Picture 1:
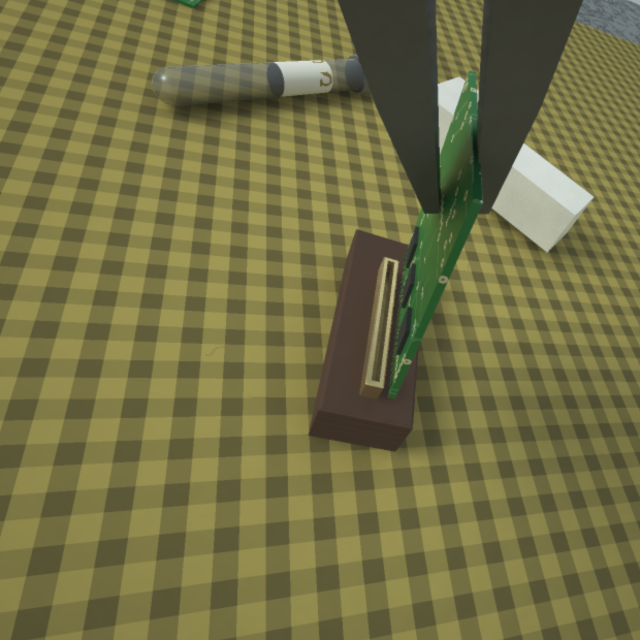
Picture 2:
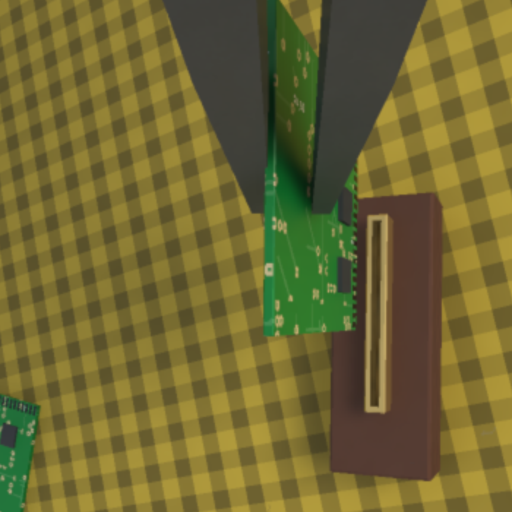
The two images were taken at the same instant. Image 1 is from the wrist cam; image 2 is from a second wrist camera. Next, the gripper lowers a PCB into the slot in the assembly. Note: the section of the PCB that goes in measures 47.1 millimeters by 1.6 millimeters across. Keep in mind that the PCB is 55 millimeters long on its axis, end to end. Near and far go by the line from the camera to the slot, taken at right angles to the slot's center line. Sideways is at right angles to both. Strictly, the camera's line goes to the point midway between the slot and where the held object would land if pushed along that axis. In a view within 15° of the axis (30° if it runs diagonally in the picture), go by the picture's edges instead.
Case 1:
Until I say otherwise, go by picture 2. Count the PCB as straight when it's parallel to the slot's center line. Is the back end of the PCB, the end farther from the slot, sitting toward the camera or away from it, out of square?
Toward the camera
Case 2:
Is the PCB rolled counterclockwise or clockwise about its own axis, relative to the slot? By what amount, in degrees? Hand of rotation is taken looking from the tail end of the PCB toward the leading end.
clockwise, 0.7°
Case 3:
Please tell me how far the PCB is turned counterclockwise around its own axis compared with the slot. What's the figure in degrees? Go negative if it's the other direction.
-0.7
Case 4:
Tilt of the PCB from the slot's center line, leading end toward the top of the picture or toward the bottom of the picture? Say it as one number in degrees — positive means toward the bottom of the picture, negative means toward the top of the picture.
-1.1
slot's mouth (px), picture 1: [384, 315]
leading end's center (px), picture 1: [399, 320]
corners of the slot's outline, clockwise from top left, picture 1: [387, 260], [394, 262], [379, 382], [371, 380]
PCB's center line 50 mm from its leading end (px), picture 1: [465, 150]
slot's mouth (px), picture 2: [375, 313]
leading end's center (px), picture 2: [353, 224]
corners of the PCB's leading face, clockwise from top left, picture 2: [351, 120], [358, 119], [355, 327], [348, 327]
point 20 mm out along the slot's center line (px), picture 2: [354, 307]
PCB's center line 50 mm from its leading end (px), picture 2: [281, 175]
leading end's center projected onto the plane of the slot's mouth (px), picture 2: [377, 241]
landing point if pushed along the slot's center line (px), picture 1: [376, 364]
